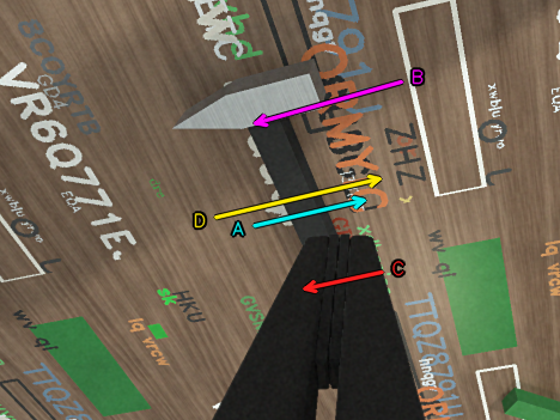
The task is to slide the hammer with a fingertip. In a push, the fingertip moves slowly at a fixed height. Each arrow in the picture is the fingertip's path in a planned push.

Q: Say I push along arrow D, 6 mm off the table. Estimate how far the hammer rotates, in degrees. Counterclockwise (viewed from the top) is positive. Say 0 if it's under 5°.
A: 46
